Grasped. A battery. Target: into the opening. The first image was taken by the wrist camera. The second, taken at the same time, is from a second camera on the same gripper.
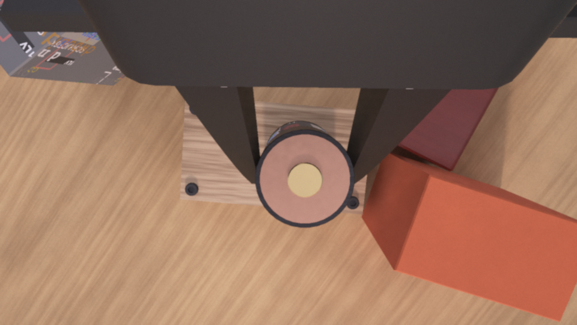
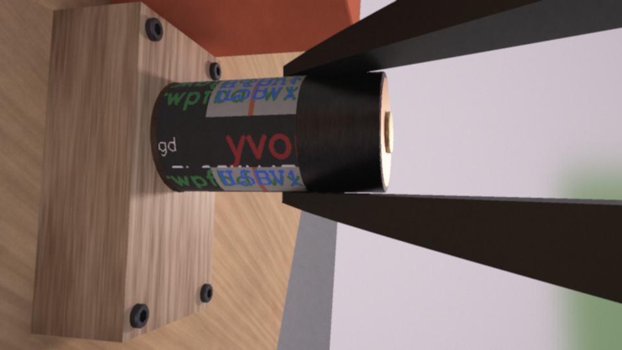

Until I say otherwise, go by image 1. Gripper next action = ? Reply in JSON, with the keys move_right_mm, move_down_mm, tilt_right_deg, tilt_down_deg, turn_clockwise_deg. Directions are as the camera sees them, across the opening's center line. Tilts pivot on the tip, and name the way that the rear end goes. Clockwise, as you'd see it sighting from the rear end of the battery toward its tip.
{"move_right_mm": 0.0, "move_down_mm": 0.1, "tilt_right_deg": 0, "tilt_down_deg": 0, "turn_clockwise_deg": 0}
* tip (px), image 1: (300, 156)
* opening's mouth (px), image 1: (300, 156)
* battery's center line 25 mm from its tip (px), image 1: (301, 164)
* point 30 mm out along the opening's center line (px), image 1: (301, 165)
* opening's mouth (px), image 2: (181, 137)
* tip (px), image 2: (185, 137)
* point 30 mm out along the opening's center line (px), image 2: (274, 135)
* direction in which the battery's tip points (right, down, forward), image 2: [-0.97, 0.00, 0.24]
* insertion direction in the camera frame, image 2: [-0.97, 0.00, 0.24]
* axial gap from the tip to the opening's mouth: 1.4 mm
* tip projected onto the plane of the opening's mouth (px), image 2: (181, 137)
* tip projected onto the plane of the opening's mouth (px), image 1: (300, 156)
